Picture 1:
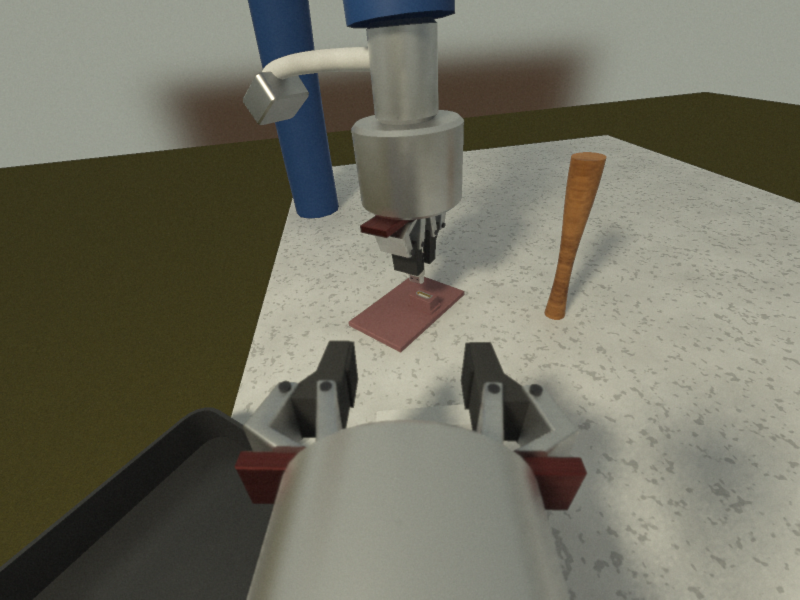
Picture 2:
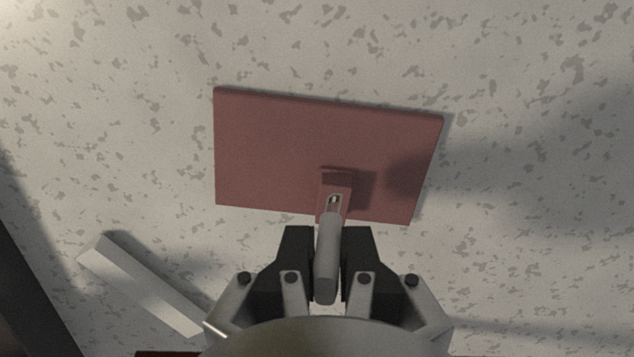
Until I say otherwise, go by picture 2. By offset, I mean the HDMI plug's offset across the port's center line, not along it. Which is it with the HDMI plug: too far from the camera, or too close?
Too close to the camera, 6.8 mm.
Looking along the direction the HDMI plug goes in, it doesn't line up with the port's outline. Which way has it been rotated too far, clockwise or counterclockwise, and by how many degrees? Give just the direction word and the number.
counterclockwise 7.6
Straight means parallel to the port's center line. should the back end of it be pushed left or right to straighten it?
right
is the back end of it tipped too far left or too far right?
left
